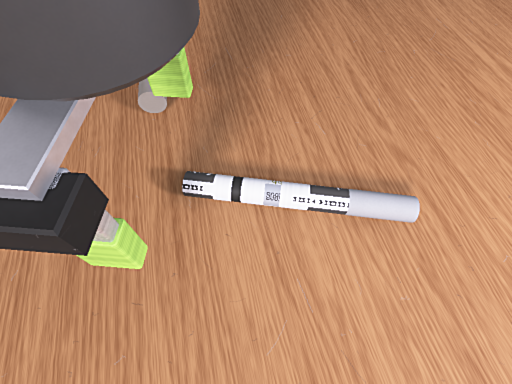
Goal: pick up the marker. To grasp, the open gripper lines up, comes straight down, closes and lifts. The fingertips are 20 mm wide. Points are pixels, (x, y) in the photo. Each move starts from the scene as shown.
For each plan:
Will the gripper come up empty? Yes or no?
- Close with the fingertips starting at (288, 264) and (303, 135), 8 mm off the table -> No
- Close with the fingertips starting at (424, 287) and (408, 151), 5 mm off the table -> No
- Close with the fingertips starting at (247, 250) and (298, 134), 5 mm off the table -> No
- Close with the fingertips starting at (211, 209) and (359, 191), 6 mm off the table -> Yes
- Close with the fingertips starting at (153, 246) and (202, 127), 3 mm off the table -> No
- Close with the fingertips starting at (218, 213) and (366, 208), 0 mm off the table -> Yes
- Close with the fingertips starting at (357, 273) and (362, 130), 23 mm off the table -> Yes
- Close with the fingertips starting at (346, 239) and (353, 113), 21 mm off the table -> Yes
